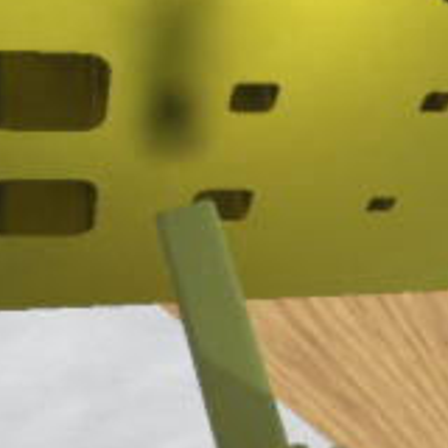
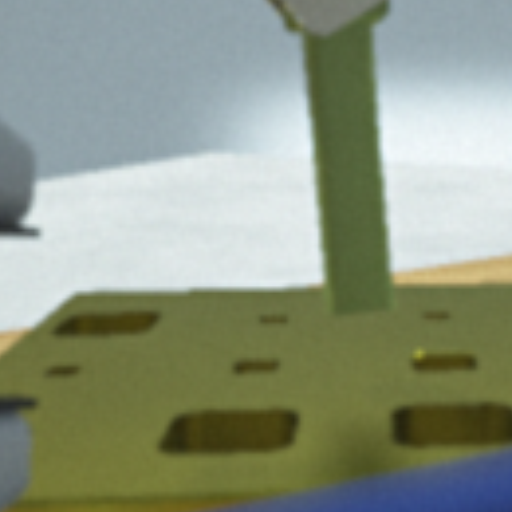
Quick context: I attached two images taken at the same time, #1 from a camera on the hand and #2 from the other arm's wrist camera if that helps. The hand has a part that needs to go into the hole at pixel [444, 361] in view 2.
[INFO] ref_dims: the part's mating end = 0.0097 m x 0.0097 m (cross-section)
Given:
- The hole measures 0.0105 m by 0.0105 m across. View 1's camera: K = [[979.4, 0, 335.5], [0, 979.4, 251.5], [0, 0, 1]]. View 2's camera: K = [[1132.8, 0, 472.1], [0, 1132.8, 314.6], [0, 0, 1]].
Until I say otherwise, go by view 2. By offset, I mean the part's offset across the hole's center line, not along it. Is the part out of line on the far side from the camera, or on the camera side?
On the camera side, 9 mm.
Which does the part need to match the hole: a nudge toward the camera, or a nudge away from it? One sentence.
It needs a nudge away from the camera.
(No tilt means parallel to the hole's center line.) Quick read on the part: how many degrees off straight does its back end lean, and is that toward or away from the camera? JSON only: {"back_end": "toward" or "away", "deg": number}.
{"back_end": "away", "deg": 7}
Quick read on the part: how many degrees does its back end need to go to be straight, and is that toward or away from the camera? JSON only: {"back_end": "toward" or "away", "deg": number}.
{"back_end": "toward", "deg": 7}
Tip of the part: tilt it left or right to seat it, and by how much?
Left by 3°
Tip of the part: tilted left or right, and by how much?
Right by 3°
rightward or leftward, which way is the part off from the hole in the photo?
leftward
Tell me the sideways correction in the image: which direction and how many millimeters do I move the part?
Right, 13 mm
